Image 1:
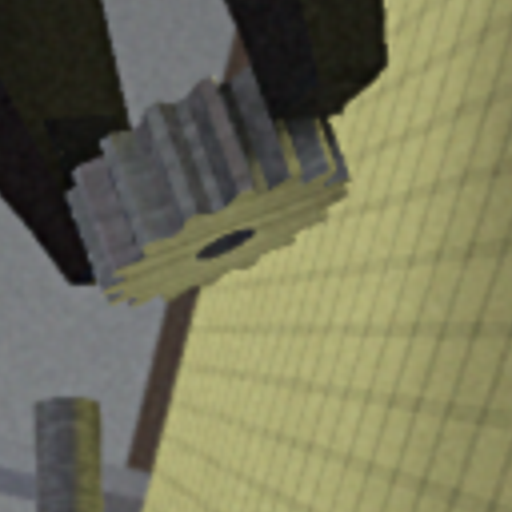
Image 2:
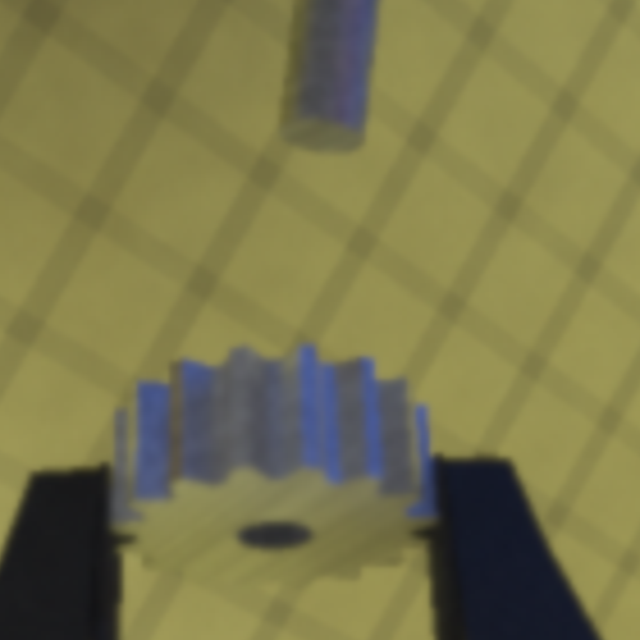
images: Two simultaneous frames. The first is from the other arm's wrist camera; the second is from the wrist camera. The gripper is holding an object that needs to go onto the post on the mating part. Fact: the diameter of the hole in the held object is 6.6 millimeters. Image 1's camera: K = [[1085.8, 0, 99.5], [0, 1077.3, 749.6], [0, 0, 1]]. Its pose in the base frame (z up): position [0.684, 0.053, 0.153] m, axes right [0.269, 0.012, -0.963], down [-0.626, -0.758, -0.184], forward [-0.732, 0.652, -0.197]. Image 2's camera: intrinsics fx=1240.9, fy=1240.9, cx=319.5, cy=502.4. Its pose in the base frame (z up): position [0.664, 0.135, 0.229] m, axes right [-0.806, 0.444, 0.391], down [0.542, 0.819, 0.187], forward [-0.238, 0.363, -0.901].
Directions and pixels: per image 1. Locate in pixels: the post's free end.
(67, 406)

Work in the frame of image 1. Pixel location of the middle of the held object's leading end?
(224, 244)

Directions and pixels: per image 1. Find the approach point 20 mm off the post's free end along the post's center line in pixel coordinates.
(62, 195)

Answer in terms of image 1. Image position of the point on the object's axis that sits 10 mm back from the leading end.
(190, 151)

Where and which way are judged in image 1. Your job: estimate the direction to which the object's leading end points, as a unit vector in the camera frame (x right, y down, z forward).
[0.37, 0.92, 0.11]

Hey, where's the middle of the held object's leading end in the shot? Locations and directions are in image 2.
(271, 424)

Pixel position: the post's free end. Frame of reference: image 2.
(321, 137)

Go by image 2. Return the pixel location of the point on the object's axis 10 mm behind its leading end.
(274, 530)

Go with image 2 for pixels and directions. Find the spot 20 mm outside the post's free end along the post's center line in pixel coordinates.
(289, 403)

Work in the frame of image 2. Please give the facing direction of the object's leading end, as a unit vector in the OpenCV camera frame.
[-0.04, -0.92, 0.40]

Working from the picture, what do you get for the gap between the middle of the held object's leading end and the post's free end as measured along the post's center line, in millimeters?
18.9 mm

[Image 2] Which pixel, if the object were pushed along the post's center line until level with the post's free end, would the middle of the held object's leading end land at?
(297, 215)

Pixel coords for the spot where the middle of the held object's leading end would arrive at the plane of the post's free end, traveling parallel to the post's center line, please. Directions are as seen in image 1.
(228, 427)

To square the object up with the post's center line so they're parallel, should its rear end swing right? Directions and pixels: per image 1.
Yes

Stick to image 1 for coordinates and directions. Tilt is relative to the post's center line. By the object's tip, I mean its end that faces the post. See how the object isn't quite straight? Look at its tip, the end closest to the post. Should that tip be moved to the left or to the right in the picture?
Left

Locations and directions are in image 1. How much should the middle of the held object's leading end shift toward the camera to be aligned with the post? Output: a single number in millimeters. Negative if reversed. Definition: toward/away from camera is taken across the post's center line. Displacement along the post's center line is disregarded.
10.5

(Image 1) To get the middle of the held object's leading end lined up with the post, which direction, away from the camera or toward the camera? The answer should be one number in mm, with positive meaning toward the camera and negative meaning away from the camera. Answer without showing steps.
10.5

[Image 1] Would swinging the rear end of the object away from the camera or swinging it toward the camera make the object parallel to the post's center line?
Away

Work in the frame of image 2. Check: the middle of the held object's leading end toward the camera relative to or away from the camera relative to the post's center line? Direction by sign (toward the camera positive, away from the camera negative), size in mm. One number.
-19.2

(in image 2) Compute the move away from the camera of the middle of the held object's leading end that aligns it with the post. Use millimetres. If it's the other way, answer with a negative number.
-19.2
